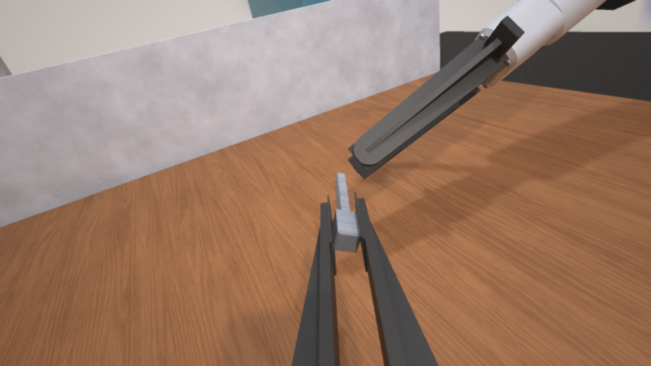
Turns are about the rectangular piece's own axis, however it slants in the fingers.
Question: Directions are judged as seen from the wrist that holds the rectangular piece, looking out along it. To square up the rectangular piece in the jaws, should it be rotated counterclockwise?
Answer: Yes
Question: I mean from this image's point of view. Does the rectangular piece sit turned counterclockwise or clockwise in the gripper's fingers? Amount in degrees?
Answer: Clockwise, 18°
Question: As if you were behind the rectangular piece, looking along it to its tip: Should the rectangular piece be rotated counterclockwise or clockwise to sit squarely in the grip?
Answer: Counterclockwise
